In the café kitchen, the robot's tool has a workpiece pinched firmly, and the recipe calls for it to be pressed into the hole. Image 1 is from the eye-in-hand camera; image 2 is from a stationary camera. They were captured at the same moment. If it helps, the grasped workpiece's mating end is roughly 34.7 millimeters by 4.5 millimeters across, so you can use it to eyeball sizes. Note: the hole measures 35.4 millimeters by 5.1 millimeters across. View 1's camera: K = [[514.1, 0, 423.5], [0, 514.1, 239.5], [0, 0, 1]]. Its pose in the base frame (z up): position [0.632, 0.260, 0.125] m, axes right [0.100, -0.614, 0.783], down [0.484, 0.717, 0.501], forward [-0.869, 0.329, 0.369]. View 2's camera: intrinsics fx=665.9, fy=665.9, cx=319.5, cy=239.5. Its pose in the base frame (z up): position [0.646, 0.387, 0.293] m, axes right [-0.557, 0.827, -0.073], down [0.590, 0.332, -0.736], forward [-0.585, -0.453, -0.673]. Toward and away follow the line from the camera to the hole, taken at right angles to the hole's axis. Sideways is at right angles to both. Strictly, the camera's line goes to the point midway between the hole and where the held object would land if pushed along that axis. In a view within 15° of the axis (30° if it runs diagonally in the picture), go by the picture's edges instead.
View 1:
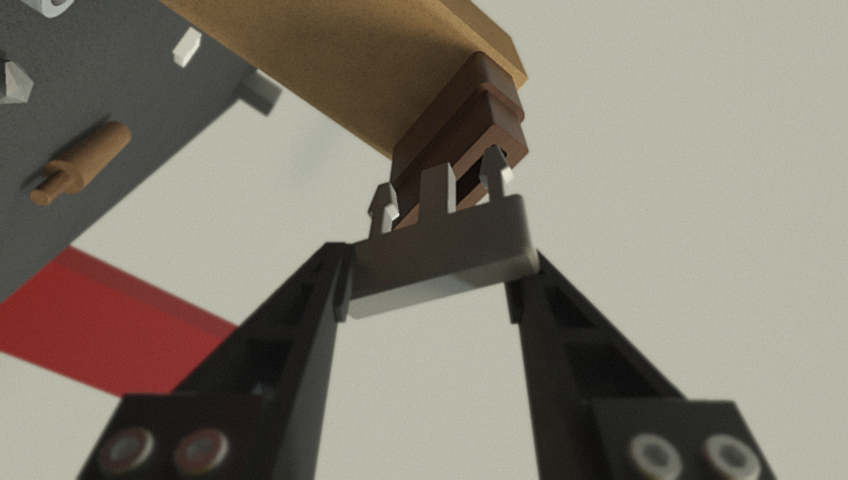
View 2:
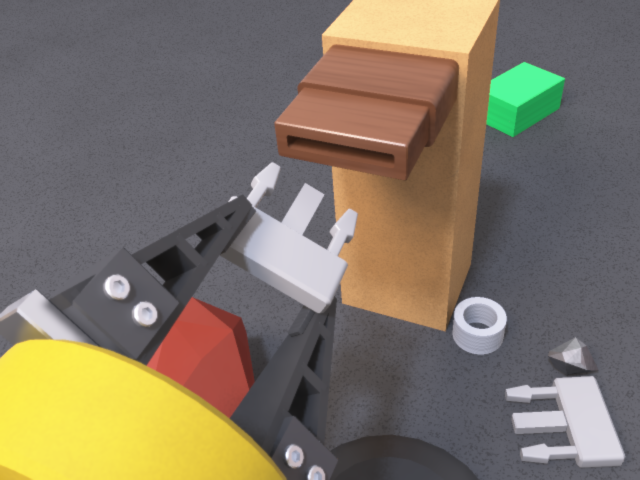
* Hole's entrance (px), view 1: (455, 195)
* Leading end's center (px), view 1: (438, 172)
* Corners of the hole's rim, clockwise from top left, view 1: (494, 142), (508, 154), (422, 240), (407, 231)
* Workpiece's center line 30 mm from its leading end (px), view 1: (435, 258)
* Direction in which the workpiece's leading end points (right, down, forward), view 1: [0.04, -0.66, 0.75]
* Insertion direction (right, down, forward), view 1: [0.01, -0.61, 0.80]
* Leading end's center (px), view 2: (312, 192)
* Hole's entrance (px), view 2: (339, 151)
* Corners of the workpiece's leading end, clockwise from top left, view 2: (271, 161), (358, 213), (352, 222), (266, 171)
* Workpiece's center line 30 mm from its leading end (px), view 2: (276, 255)
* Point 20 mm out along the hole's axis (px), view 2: (312, 190)
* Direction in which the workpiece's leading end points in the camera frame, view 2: [0.33, -0.64, 0.70]
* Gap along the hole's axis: 8 mm
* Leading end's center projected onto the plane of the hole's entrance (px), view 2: (323, 176)
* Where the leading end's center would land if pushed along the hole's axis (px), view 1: (438, 155)

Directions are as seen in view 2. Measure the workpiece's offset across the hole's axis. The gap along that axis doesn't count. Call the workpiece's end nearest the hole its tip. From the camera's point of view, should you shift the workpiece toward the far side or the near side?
The near side

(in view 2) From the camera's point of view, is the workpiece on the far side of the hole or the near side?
The far side

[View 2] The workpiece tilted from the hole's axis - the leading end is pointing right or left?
Left

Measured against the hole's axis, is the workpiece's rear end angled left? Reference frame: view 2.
No

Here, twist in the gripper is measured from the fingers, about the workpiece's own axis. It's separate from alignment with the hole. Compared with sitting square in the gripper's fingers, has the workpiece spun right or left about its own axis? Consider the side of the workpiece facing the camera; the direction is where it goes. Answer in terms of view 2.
Left

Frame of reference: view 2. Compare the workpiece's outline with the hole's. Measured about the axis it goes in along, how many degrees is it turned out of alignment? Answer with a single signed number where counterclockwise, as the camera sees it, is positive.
-29 degrees

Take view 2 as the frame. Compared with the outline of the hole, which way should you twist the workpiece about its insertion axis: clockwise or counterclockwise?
Twist it counterclockwise.

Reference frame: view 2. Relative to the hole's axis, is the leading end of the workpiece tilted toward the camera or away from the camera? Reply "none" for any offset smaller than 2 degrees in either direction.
Away
